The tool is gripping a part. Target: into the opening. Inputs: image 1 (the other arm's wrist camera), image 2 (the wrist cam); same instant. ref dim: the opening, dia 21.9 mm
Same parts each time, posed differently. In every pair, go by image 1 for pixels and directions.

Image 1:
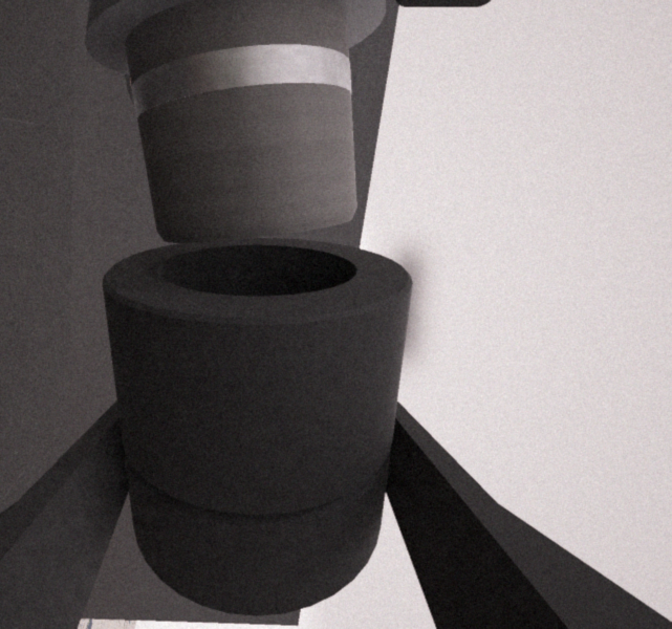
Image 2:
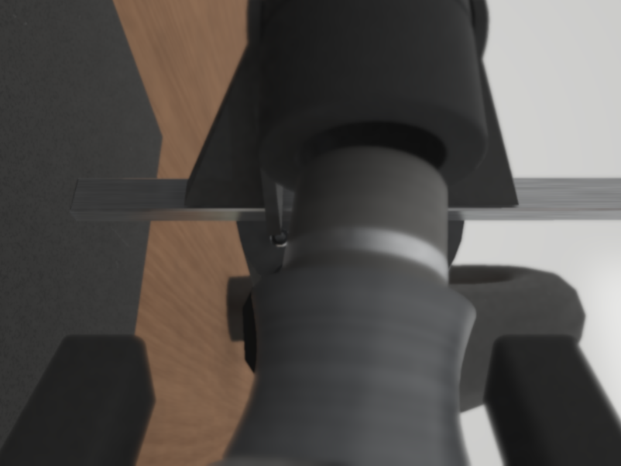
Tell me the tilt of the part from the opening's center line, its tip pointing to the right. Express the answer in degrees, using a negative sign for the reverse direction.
+6.5
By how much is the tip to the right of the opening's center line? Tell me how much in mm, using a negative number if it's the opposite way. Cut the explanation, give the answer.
0.0
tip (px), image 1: (257, 228)

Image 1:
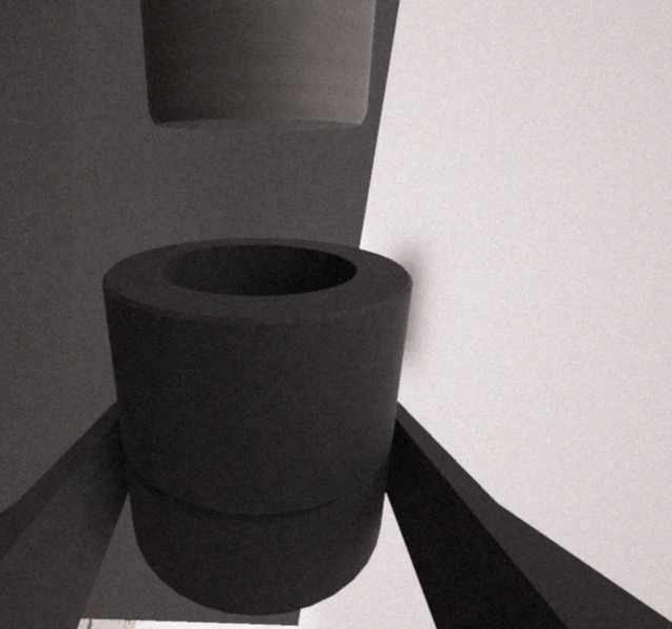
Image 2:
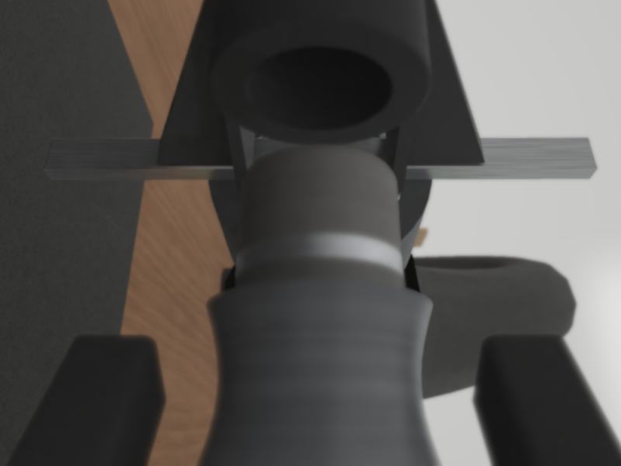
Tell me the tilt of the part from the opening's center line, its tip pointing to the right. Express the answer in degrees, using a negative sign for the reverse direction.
0.0
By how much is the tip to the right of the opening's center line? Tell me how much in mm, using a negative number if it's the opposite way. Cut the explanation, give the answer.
0.0
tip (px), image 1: (257, 126)

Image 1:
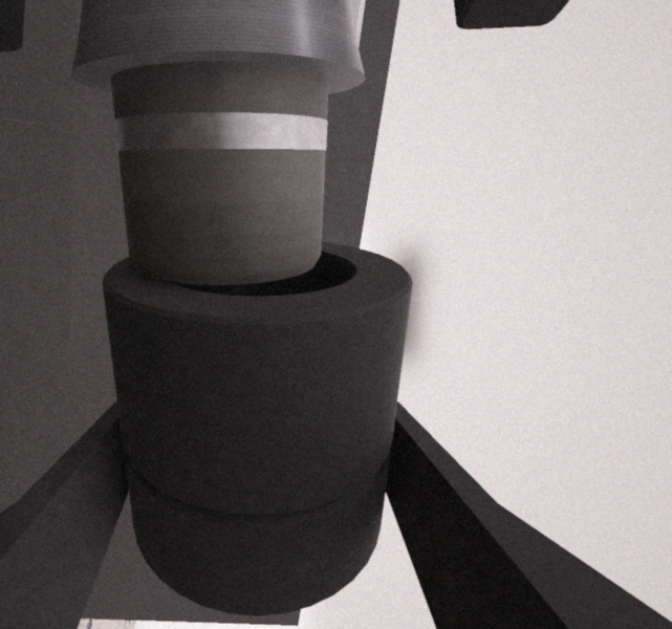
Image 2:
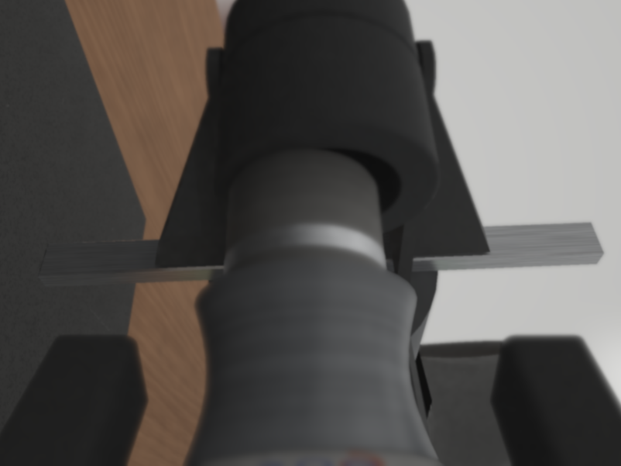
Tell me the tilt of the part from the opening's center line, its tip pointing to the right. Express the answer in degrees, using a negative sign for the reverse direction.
+0.2
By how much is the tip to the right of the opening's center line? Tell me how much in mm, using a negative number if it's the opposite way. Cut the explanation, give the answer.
-3.5
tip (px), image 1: (226, 260)

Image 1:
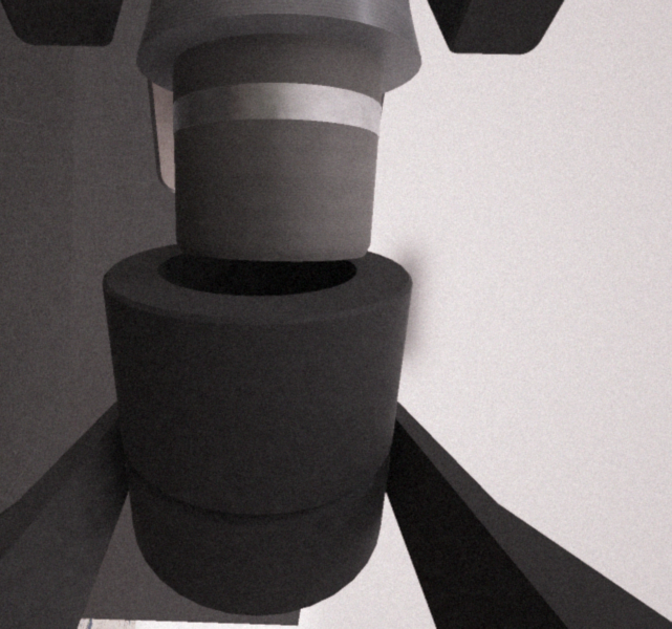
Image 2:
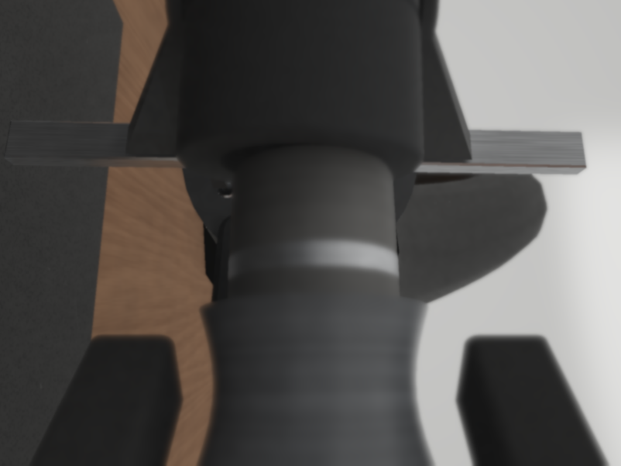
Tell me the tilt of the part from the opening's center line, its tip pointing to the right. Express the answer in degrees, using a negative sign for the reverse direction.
-0.9
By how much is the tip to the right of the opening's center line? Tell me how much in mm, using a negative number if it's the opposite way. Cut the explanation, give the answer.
+1.7
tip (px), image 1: (272, 251)

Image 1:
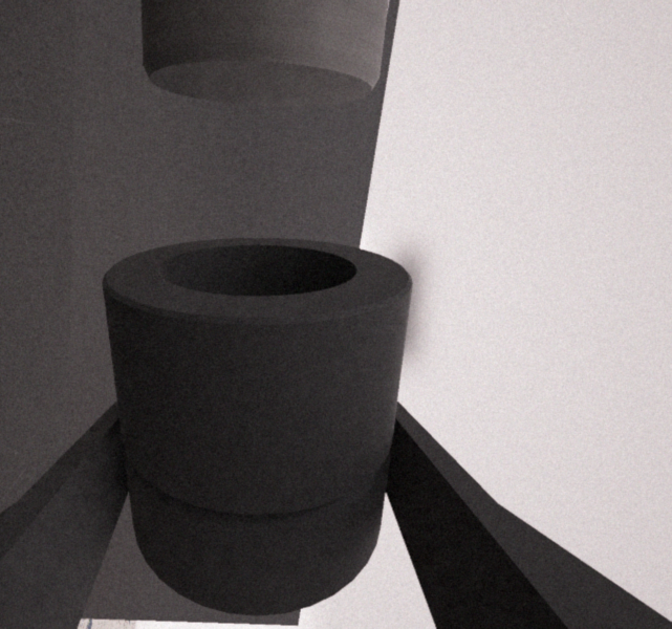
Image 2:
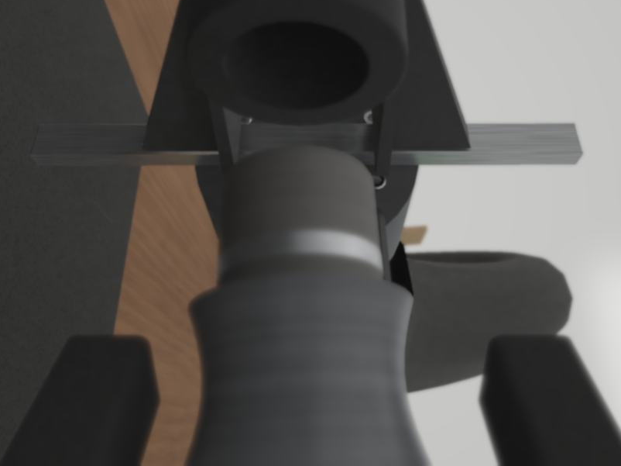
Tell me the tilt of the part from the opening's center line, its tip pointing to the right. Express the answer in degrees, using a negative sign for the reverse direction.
-2.6
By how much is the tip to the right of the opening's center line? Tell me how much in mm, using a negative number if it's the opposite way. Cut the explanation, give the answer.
+0.3
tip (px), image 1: (260, 88)

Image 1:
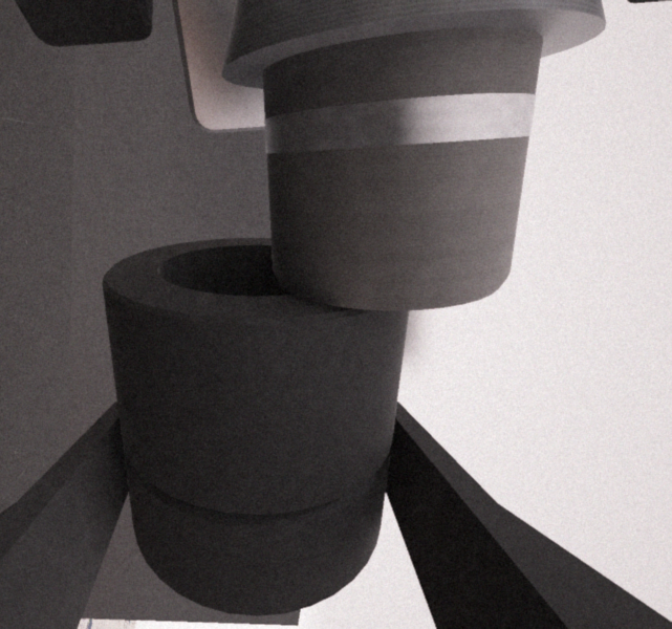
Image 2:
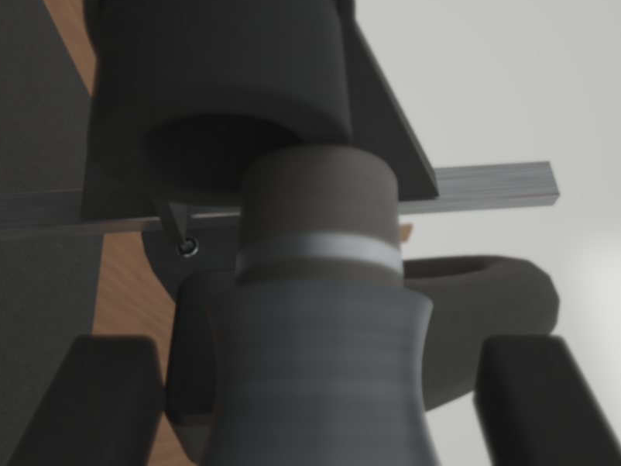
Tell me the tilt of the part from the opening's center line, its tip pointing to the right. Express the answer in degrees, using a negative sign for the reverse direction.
+3.7
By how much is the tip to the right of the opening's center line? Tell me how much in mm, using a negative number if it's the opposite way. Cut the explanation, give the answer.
+12.9
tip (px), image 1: (382, 274)
